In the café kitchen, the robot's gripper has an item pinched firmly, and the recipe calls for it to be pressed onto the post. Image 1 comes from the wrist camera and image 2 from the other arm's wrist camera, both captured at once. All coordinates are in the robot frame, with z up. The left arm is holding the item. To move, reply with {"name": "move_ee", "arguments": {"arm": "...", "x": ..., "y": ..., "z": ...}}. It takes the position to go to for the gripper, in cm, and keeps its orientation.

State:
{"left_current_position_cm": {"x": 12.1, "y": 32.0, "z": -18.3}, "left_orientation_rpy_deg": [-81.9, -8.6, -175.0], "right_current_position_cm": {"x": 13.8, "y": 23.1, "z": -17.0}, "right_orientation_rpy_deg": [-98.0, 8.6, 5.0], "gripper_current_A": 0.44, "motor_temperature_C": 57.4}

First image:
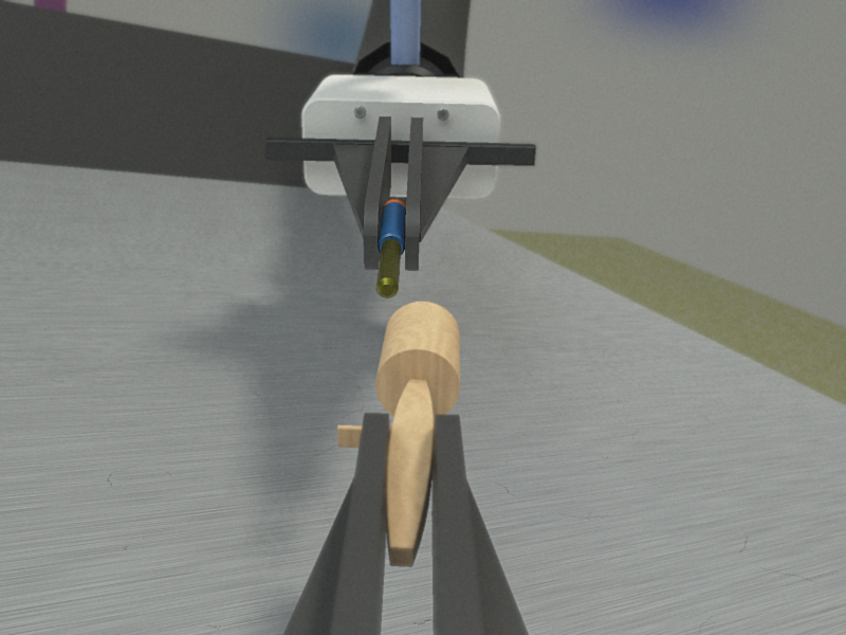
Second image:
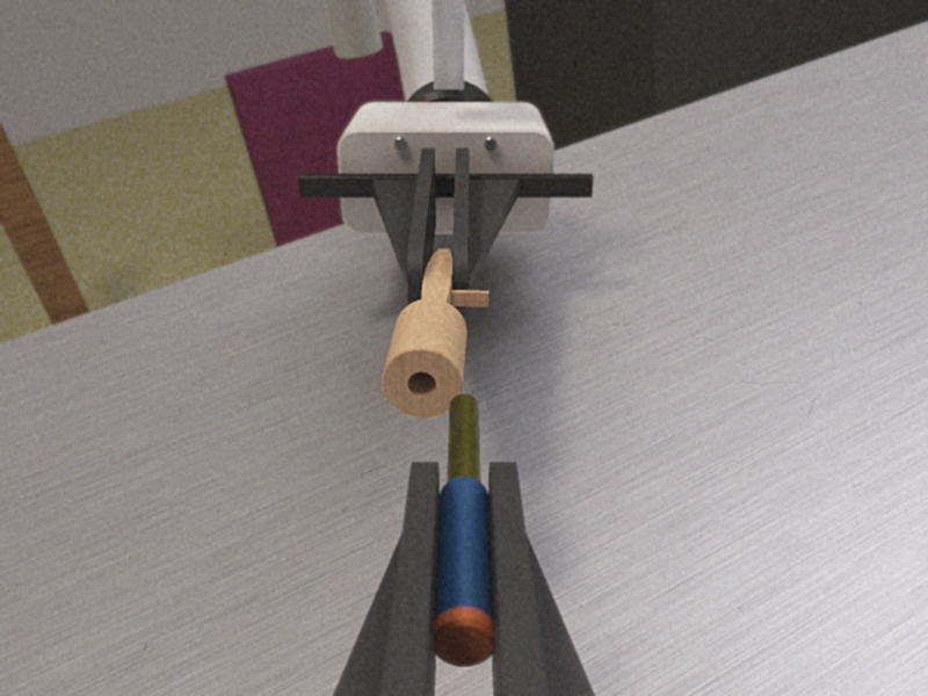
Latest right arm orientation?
[-98.0, 8.6, 5.0]
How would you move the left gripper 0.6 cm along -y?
{"name": "move_ee", "arguments": {"arm": "left", "x": 12.1, "y": 31.4, "z": -18.3}}
